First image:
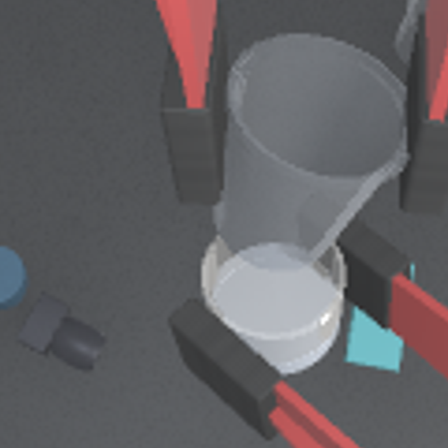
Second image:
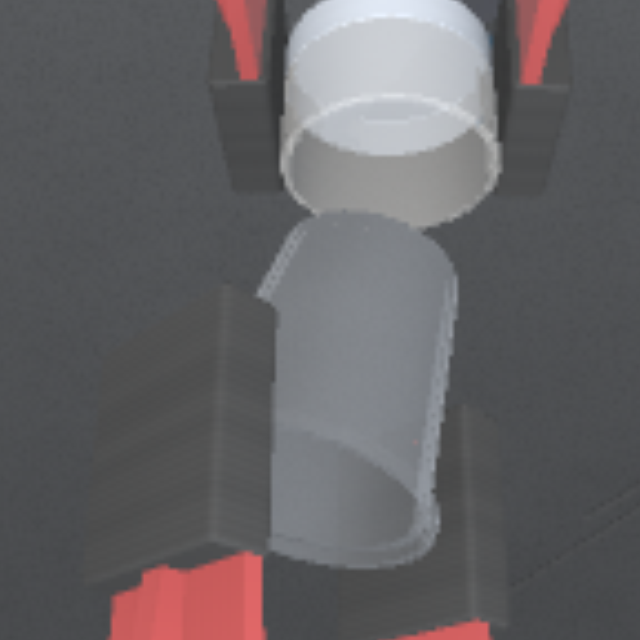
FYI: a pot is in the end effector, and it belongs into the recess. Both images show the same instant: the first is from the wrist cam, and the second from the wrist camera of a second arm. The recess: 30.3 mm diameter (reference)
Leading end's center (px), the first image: (273, 220)
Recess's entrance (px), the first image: (273, 272)
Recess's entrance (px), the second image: (390, 169)
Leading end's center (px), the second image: (370, 272)
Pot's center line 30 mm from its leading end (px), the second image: (312, 449)
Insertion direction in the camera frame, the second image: [-0.03, -0.92, 0.39]
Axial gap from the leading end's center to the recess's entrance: 16.6 mm
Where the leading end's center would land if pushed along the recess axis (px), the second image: (370, 181)
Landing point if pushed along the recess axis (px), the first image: (274, 256)
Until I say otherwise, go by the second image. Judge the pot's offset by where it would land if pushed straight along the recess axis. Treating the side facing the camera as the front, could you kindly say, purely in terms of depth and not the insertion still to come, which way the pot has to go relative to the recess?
Toward the front
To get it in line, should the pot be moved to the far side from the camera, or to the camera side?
To the camera side, 2.7 mm.
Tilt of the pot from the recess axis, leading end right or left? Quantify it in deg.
Right, 15 degrees
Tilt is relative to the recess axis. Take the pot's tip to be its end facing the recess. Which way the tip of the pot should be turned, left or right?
It should be turned to the left.
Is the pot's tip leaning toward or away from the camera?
It's leaning away from the camera.
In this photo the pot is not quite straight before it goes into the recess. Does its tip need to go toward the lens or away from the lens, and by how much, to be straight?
Toward the lens, 7°
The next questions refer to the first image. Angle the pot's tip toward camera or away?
away
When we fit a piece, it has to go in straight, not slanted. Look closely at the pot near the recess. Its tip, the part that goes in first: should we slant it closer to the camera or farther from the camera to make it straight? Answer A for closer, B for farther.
B
